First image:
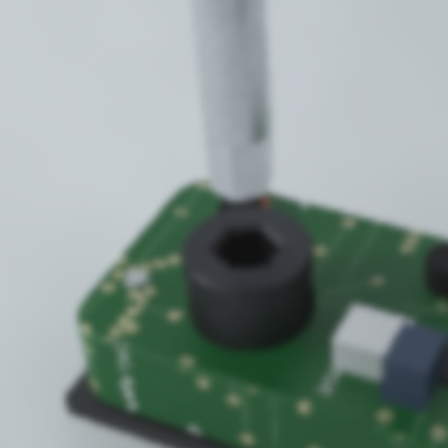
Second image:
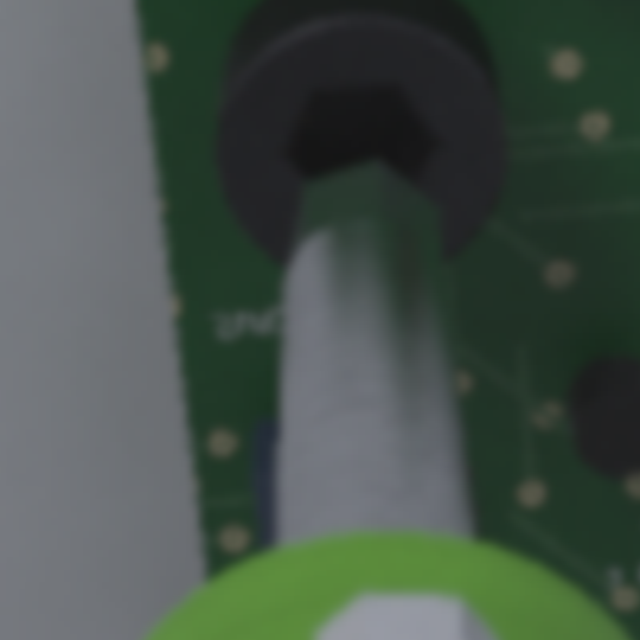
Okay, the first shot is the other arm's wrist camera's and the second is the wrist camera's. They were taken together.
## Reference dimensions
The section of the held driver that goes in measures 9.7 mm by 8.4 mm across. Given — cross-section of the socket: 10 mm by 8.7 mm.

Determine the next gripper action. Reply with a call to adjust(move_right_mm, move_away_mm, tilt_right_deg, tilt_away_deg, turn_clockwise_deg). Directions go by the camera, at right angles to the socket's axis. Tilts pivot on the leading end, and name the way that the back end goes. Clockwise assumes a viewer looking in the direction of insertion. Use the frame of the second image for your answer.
adjust(0.1, 0.0, 0, 0, 14)
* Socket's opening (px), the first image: (247, 246)
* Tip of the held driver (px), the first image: (242, 184)
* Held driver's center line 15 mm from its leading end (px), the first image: (235, 96)
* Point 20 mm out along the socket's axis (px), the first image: (239, 137)
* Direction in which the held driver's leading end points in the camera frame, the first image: [0.03, 0.76, 0.65]
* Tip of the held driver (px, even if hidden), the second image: (363, 226)
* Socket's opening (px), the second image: (362, 156)
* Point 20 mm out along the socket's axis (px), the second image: (367, 280)
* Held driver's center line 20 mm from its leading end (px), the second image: (369, 369)
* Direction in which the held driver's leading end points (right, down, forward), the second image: [-0.02, -0.32, 0.95]
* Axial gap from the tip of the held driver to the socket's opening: 11.8 mm
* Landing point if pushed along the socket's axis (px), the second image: (361, 156)
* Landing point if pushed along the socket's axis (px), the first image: (247, 246)
